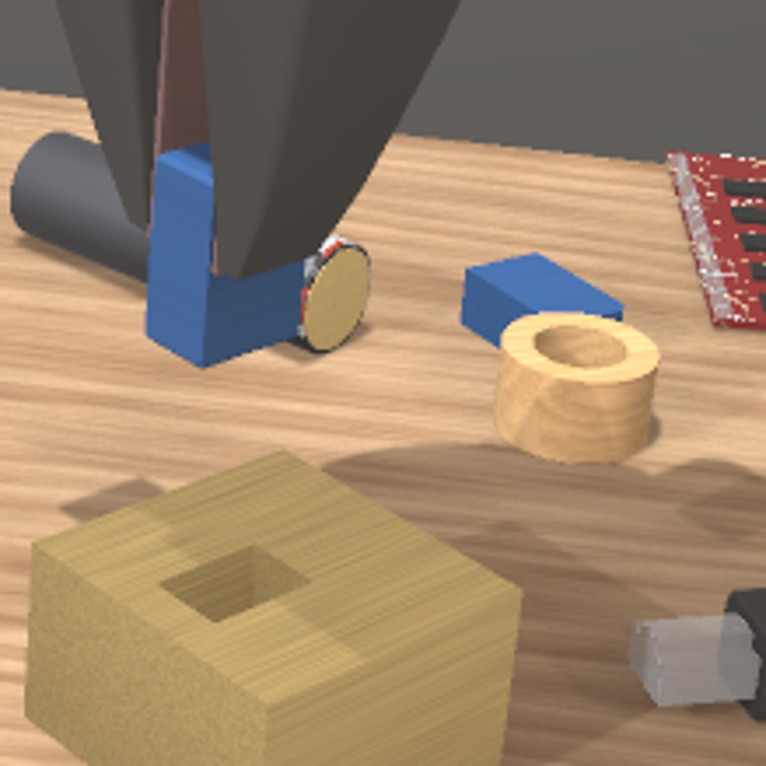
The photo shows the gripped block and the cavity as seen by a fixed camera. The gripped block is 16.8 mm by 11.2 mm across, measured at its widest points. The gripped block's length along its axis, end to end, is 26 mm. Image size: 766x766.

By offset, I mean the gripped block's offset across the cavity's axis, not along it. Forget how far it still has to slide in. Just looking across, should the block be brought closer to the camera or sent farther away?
closer
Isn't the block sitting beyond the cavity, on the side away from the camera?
Yes
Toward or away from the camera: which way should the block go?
Toward the camera
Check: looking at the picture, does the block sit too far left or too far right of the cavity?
Too far left
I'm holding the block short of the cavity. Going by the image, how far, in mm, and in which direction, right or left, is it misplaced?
4.2 mm, left
